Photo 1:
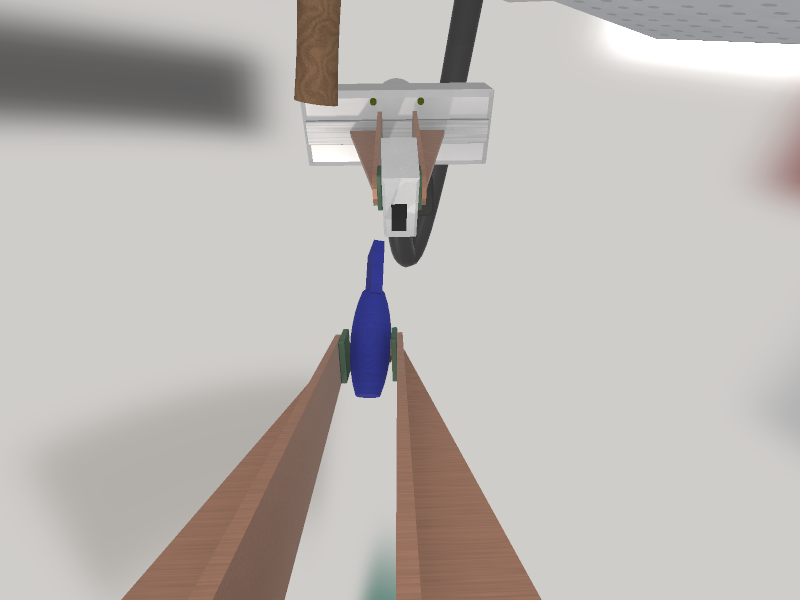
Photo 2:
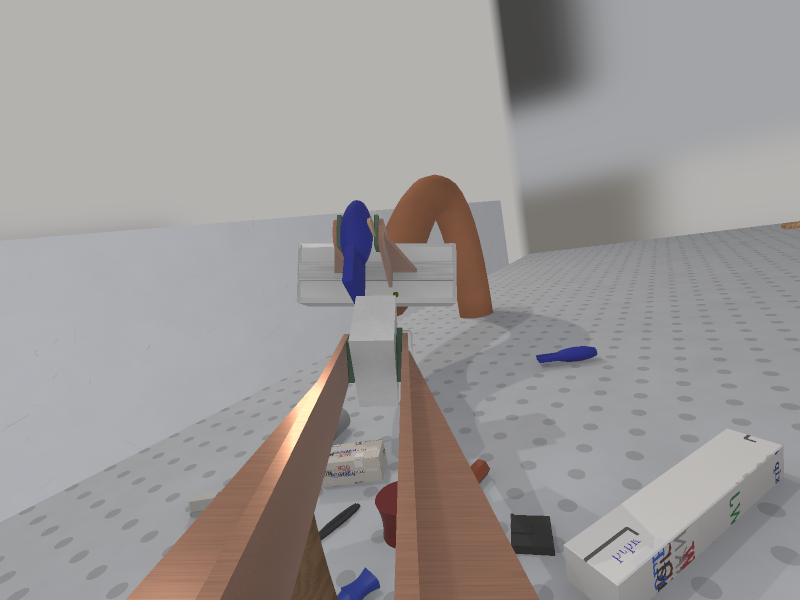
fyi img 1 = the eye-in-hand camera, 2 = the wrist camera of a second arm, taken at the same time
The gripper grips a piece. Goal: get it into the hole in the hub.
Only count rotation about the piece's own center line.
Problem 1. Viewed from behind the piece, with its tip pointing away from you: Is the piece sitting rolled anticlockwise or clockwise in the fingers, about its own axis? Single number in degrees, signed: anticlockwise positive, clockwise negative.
-15.2
